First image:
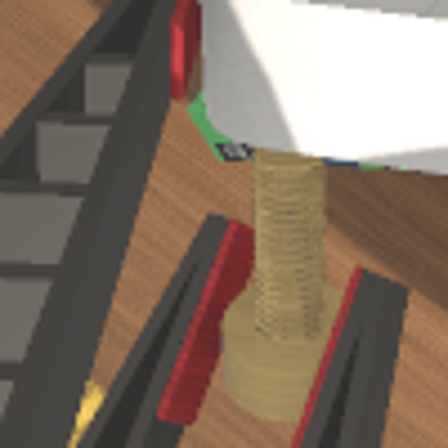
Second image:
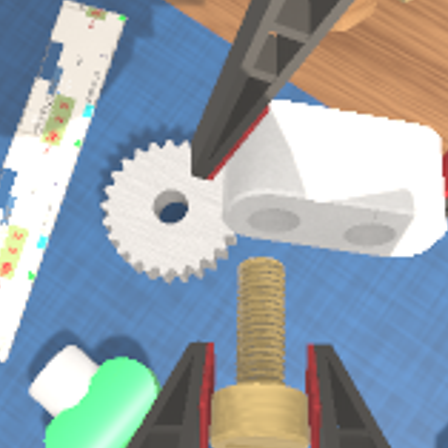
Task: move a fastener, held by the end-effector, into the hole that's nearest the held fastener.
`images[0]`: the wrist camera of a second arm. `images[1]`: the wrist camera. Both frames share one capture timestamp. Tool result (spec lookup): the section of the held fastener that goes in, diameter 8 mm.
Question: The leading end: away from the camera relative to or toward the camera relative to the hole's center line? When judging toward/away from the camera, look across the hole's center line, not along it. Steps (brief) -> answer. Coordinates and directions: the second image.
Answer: The second image: leading end at [261, 266], hole at [274, 221]
The first image: leading end at [289, 148], hole at [298, 95]
Let g be the gap along the axis, d the offset away from the second image's camera, and s the offset to the right in the second image
s ≈ -1.9 mm
In the second image it looks 7.7 mm out along the axis: 0.89 g + 0.45 d = 7.7
In the first image it looks 5.5 mm out along the axis: 0.82 g - 0.49 d + 0.31 s = 5.5
Solving: g = 8.1 mm, d = 1.1 mm
Answer: away
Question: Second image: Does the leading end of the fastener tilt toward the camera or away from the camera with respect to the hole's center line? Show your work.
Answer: Leading end at [261, 266]
20 mm back along its center line: [260, 380]
If it were straight, that would be at [258, 382]
The difference has a component of 1.5 px toward the camera
At about 1.91 px/mm, that's 1.5 / 1.91 = 0.8 mm
Its rear end leans asin(0.8 / 20) = 2° that way, so its leading end points away from the camera
Answer: away
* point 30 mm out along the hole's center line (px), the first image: [302, 320]
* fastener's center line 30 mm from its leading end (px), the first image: [290, 370]
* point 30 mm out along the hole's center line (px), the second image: [271, 392]
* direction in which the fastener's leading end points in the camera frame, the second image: [0.03, -0.88, 0.47]
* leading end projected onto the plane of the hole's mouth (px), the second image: [262, 223]
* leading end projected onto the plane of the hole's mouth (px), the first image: [287, 85]
